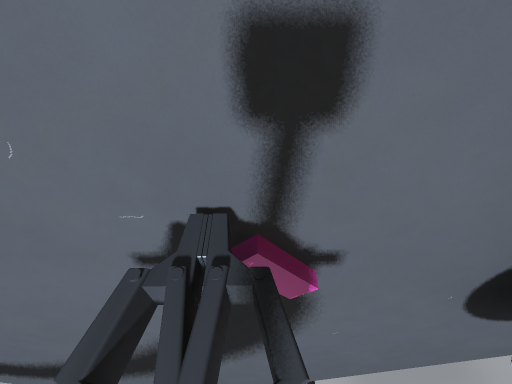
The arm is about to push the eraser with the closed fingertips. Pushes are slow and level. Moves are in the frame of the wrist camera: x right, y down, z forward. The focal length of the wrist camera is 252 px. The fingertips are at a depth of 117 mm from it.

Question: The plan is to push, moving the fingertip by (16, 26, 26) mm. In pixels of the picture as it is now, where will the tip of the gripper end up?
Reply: (247, 265)

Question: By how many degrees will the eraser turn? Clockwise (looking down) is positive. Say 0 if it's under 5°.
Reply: -16
